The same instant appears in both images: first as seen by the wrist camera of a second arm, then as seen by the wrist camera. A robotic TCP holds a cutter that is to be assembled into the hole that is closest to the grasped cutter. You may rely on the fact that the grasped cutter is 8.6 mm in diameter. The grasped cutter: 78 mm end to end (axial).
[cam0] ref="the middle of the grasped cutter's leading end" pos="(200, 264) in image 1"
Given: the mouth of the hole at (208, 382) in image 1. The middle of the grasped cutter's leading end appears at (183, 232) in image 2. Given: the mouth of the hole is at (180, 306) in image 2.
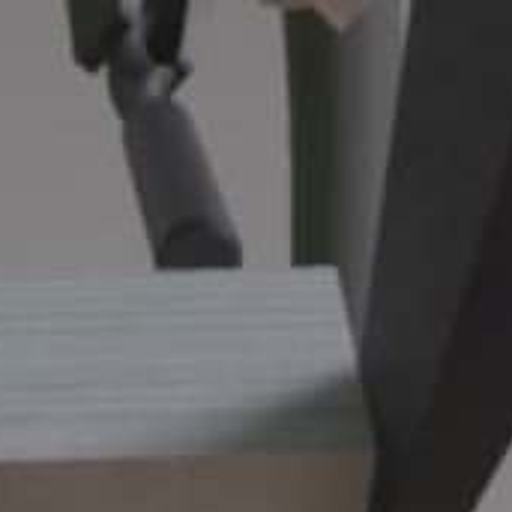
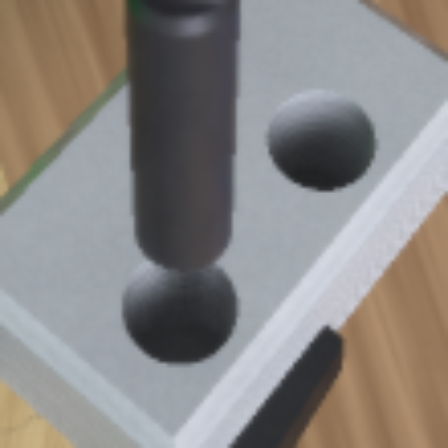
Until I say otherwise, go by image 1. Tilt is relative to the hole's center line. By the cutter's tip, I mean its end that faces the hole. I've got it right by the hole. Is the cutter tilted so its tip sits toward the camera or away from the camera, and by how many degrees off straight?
Tip toward the camera, 5°
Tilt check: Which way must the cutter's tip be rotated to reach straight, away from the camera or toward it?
The tip must be rotated 5° away from the camera.
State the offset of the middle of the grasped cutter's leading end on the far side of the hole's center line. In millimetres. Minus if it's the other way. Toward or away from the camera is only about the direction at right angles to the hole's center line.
0.1
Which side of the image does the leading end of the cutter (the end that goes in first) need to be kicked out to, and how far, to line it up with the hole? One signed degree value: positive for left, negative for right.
6°
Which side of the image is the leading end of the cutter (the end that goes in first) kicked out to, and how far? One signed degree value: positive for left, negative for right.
-6°
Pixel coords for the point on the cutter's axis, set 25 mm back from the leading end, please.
(168, 165)
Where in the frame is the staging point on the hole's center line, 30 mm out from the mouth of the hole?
(192, 205)
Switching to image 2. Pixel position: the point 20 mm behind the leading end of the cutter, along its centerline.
(182, 100)
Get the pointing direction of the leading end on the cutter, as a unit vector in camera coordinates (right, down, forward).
[0.01, 0.71, 0.71]
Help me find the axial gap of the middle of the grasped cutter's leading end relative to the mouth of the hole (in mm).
18.8
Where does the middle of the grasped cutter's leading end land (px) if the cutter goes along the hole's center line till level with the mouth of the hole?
(182, 308)
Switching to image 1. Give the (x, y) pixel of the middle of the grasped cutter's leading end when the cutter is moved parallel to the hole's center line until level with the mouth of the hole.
(211, 382)
